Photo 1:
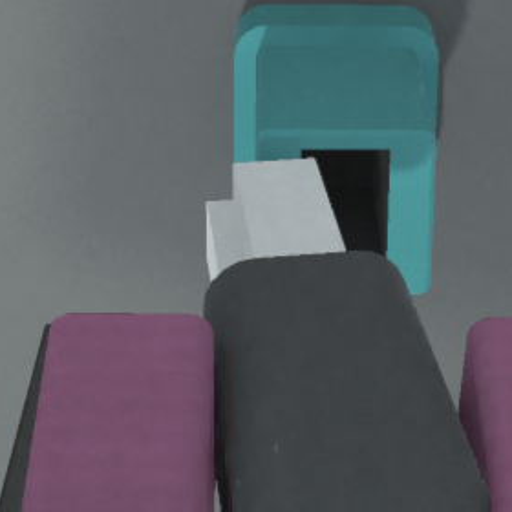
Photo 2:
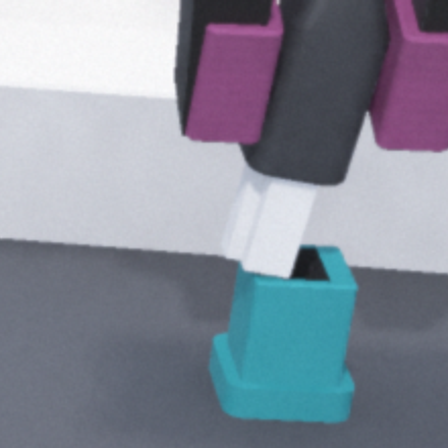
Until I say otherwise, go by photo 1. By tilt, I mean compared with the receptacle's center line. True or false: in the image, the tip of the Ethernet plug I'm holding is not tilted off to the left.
False
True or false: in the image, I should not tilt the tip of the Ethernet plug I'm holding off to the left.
True
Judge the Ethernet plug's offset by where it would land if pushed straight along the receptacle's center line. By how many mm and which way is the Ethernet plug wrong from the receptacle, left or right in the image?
6 mm left
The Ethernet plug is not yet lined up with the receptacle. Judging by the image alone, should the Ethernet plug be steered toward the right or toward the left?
Toward the right
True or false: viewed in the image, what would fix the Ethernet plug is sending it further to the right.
True
